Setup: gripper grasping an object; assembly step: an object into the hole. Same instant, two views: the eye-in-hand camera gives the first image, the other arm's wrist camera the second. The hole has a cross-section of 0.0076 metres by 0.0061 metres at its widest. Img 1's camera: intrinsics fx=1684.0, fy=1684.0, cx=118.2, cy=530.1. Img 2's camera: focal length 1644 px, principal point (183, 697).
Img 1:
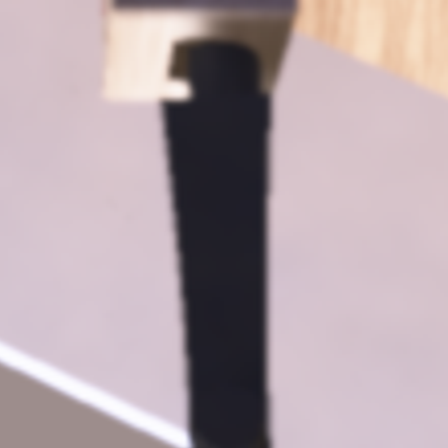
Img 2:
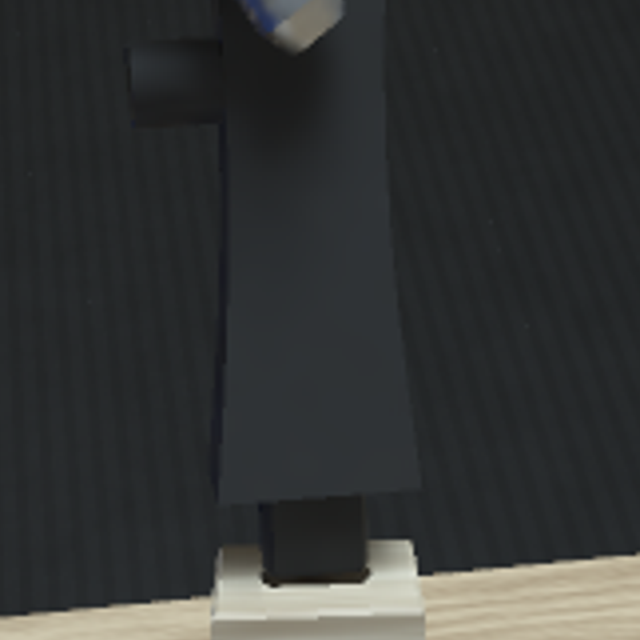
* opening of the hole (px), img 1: (197, 60)
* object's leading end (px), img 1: (214, 62)
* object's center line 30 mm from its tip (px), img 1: (229, 432)
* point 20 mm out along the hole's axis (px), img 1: (206, 303)
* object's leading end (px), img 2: (314, 565)
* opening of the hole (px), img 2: (315, 574)
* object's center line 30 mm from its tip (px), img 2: (299, 105)
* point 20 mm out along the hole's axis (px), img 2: (305, 276)
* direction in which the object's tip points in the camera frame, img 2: [0.06, 0.91, 0.41]
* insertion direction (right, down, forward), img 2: [0.06, 0.91, 0.41]
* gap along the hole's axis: 0.2 mm
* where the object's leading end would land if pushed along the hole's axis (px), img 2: (314, 567)
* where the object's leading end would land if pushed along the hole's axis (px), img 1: (214, 60)

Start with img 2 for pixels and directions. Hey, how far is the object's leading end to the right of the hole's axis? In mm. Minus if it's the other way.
0.0

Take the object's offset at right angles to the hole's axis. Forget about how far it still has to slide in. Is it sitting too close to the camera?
No

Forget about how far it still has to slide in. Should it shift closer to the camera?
Yes

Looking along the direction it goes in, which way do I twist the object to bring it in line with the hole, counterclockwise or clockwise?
Twist it 7.3° clockwise.

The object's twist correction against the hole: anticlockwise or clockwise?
The twist correction is clockwise.

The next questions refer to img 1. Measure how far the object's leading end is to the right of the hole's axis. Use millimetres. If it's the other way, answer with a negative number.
1.3

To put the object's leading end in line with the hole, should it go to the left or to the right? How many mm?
left, 1.3 mm
